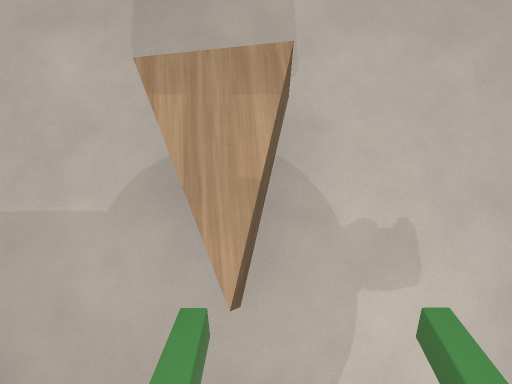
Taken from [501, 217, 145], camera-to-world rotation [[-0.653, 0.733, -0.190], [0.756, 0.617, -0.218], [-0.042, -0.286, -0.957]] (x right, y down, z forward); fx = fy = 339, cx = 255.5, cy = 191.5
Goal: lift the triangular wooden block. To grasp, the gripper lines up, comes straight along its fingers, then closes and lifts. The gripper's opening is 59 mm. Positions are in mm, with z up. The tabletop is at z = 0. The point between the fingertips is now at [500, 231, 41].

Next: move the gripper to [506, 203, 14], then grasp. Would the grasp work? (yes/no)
yes

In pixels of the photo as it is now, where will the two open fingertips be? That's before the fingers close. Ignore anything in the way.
[156, 277] and [313, 277]

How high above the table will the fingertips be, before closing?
14 mm
